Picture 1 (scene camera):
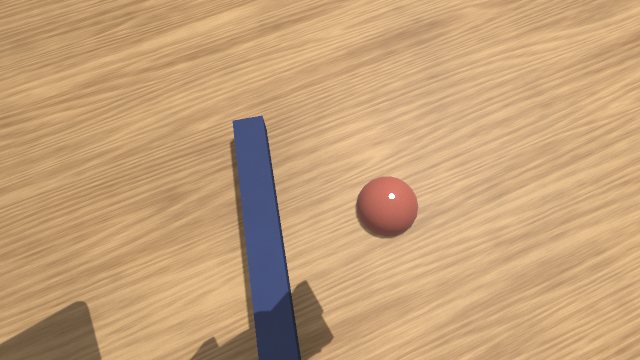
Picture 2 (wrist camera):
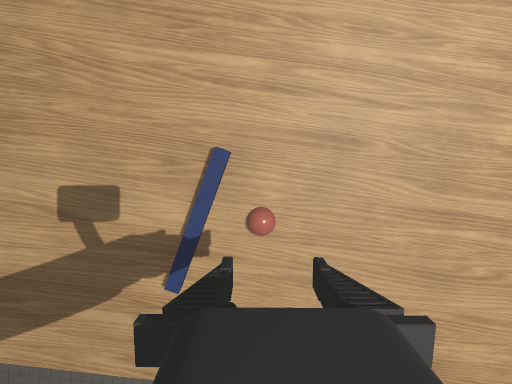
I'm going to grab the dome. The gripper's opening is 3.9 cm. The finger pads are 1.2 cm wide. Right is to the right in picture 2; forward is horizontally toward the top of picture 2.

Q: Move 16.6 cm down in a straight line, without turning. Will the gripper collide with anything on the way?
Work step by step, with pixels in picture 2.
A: Path of the gripper's tip: (272, 271) to (262, 207)
Height above the table: 17.9 cm to 1.4 cm
Nothing is in the way.
Answer: No
